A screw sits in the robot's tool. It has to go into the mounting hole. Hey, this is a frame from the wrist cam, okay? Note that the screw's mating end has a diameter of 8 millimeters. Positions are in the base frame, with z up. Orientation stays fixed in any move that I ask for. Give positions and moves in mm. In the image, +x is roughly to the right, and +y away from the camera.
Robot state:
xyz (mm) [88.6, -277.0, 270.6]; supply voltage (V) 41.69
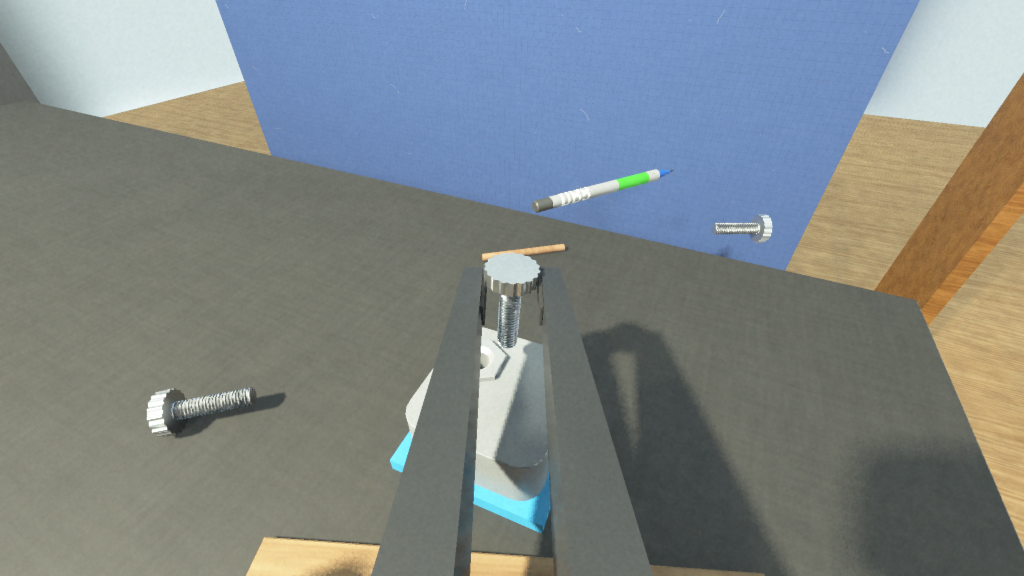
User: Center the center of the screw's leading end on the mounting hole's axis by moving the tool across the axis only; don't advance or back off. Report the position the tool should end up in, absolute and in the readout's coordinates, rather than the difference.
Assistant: [76.7, -276.1, 270.6]
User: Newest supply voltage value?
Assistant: 41.69 V
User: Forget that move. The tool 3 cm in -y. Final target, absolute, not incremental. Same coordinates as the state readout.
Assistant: [88.6, -307.0, 270.6]
